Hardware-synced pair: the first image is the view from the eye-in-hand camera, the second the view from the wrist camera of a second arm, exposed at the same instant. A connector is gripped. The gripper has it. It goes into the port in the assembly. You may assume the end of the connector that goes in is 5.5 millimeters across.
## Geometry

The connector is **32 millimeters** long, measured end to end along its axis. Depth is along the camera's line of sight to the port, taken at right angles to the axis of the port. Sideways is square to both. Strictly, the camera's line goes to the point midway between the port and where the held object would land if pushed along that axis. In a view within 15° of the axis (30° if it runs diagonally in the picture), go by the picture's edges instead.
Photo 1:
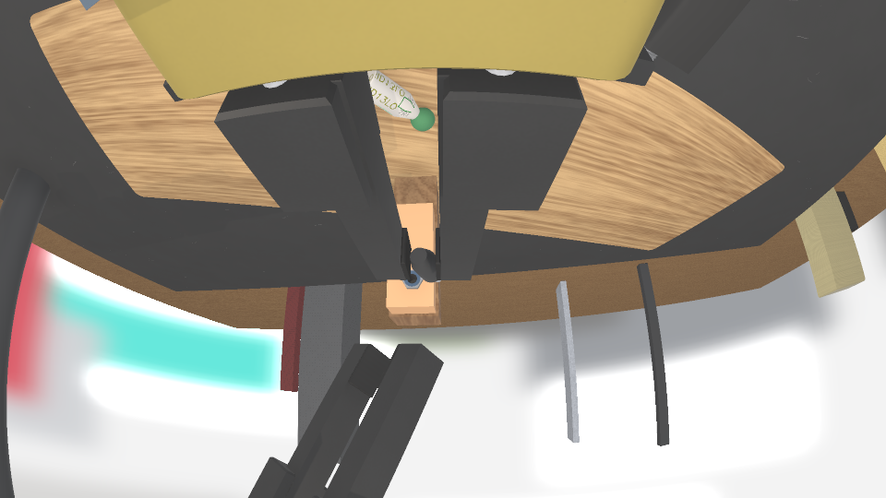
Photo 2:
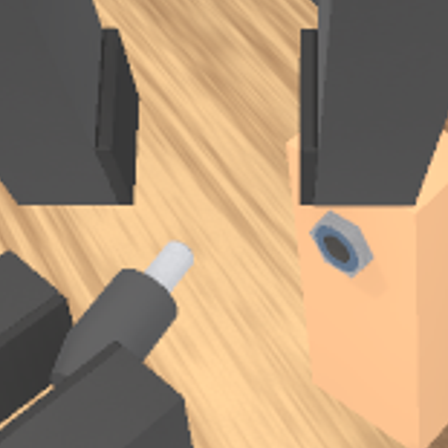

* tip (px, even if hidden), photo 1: (438, 277)
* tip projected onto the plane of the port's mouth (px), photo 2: (265, 182)
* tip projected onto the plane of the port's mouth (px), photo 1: (440, 288)
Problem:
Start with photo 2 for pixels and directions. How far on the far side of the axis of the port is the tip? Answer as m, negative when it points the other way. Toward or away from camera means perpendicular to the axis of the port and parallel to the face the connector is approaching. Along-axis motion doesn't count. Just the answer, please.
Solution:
0.004
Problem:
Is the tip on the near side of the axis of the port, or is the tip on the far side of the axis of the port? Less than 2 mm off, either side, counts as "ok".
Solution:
far side
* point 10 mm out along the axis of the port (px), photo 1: (409, 273)
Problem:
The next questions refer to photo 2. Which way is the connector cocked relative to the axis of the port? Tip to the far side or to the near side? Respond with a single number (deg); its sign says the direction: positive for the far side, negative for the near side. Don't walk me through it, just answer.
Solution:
7
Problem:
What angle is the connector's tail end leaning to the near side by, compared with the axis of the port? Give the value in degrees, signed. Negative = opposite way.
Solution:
7
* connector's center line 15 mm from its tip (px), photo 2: (132, 313)
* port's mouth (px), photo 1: (412, 278)
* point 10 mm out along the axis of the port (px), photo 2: (298, 283)
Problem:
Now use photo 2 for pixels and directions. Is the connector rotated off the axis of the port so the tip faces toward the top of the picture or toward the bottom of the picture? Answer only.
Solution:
up
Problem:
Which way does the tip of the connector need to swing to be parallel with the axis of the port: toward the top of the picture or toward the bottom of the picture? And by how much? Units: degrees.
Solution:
11° down
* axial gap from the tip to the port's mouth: 0.021 m
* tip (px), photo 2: (183, 249)
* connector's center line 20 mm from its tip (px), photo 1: (426, 264)
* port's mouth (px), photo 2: (336, 248)
